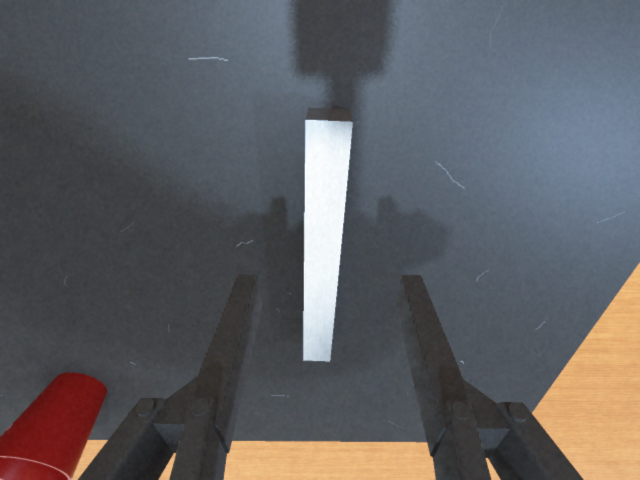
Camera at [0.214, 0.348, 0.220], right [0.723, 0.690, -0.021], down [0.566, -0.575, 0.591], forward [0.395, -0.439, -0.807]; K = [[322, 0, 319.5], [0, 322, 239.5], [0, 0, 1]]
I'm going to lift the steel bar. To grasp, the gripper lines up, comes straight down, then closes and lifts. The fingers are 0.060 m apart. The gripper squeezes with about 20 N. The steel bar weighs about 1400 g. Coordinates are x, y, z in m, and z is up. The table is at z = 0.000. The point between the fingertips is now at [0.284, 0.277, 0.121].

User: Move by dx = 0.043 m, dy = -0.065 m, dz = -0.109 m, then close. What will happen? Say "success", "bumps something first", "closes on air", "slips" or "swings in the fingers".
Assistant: success

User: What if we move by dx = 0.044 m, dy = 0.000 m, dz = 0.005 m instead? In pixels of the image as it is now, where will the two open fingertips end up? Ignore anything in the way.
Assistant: [331, 344] and [458, 345]

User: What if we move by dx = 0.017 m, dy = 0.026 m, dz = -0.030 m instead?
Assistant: [328, 238] and [450, 238]
